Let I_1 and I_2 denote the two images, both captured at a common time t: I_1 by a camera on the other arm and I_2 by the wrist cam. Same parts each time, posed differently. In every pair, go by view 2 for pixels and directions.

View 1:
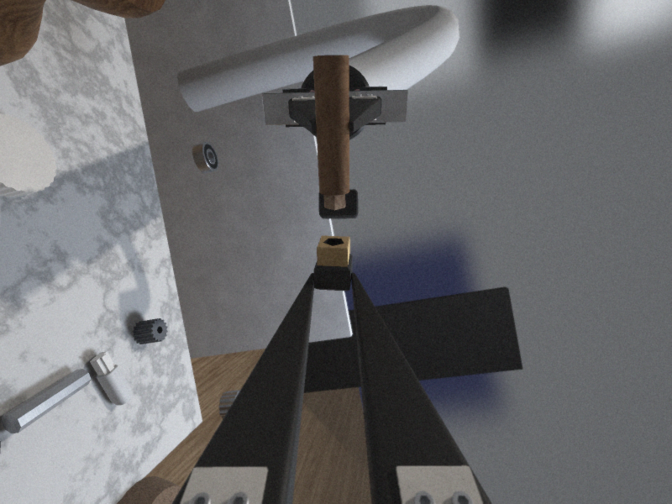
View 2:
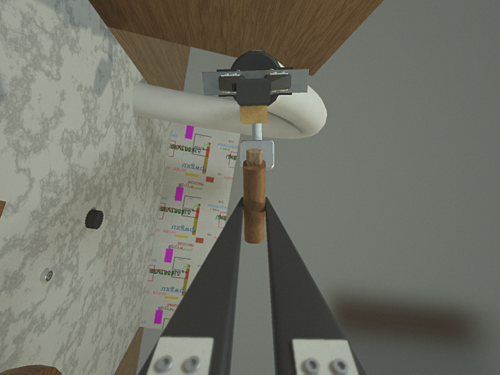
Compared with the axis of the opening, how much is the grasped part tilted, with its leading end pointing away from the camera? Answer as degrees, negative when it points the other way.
-2
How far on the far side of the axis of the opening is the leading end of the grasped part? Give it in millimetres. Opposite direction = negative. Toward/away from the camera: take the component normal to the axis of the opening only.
-4
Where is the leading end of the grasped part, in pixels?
[254, 150]
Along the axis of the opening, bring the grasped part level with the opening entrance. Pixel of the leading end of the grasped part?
[253, 122]

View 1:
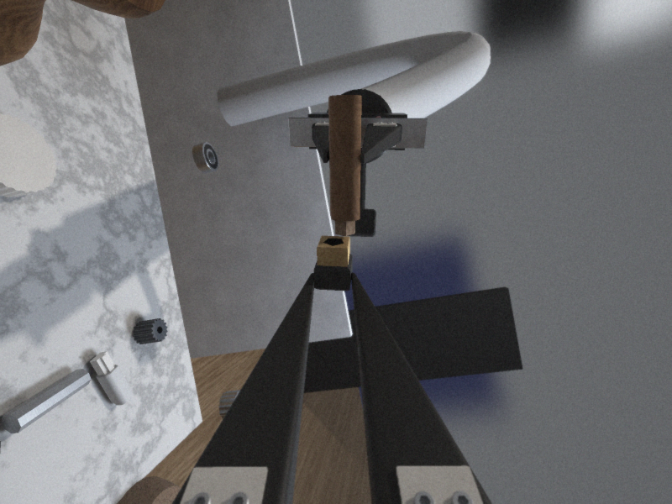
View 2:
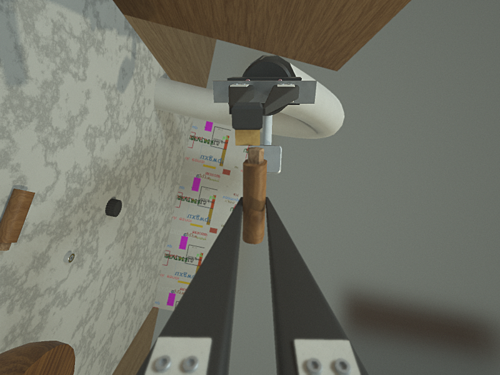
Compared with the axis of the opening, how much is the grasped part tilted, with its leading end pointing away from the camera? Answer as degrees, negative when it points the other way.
5
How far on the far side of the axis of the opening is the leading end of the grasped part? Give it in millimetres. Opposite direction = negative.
-7
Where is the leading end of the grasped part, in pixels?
[255, 148]
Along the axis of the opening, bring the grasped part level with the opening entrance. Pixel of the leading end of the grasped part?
[255, 145]
